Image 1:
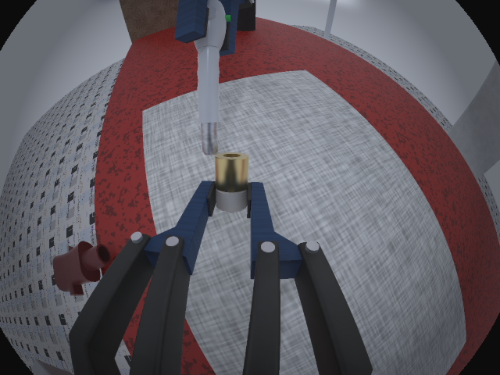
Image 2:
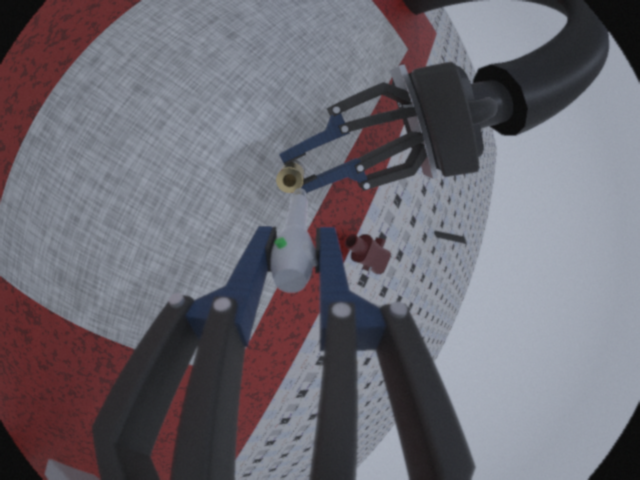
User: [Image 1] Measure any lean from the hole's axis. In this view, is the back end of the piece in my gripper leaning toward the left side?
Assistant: Yes
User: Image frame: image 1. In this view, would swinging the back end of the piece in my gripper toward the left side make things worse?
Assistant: Yes
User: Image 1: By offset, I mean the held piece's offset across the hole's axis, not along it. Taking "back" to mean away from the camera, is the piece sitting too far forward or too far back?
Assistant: too far forward
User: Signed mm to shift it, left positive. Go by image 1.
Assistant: -10.9 mm
